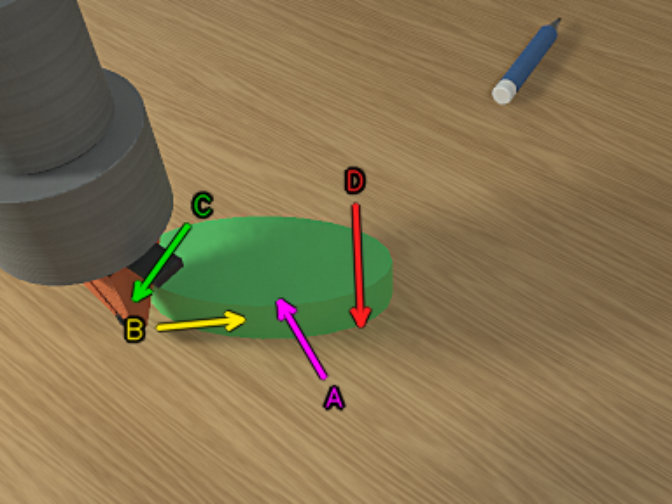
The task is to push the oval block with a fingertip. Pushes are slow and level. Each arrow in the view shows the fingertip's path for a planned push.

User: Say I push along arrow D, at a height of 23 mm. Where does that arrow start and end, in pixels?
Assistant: From (355, 205) to (360, 324)

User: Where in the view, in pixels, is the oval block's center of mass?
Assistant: (266, 276)

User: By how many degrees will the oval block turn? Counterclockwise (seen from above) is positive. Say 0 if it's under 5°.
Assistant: -40
